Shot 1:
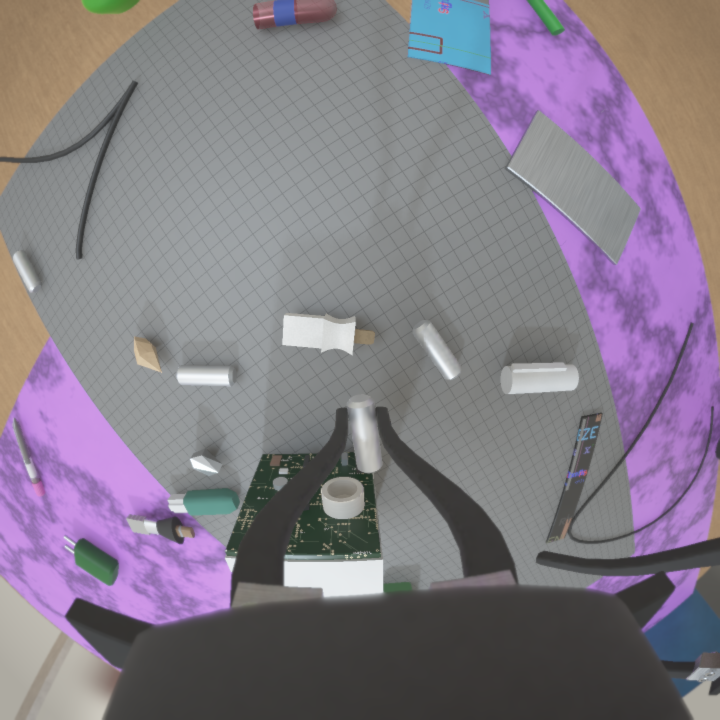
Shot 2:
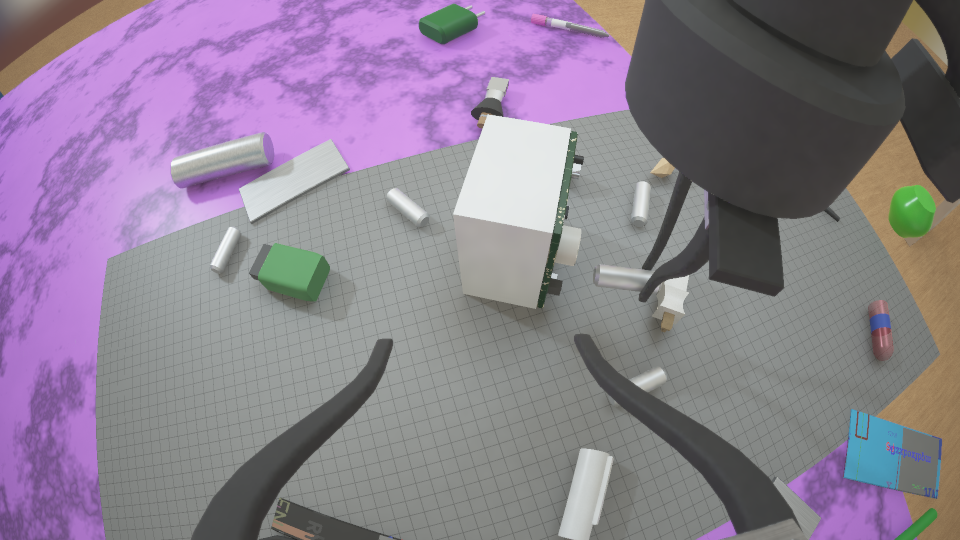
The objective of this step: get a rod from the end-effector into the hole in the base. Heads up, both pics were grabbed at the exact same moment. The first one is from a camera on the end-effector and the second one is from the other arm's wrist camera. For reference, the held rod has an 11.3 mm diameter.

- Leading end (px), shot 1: [370, 468]
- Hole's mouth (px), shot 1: [342, 488]
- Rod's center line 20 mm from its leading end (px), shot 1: [364, 429]
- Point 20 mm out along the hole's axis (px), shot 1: [338, 452]
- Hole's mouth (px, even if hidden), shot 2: [577, 247]
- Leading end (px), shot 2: [594, 274]
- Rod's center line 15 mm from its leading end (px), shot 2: [623, 278]
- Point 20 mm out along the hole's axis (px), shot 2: [615, 255]
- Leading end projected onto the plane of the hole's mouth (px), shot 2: [573, 270]
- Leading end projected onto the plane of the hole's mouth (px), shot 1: [370, 486]
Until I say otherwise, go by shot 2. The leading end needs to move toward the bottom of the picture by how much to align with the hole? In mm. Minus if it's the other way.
-11.7
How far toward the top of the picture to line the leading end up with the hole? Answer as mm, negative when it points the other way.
11.7
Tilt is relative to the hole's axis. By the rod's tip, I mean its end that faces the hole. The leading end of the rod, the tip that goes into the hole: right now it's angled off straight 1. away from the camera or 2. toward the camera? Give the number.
2
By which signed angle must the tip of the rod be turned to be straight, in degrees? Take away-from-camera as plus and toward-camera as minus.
+2°
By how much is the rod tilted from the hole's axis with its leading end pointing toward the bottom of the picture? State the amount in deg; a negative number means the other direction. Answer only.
5
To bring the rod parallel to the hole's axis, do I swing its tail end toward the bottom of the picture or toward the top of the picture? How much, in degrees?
5° down
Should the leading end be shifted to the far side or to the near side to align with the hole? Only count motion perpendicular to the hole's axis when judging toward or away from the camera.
Far side
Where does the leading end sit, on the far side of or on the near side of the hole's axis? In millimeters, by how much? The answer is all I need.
6.1 mm to the near side
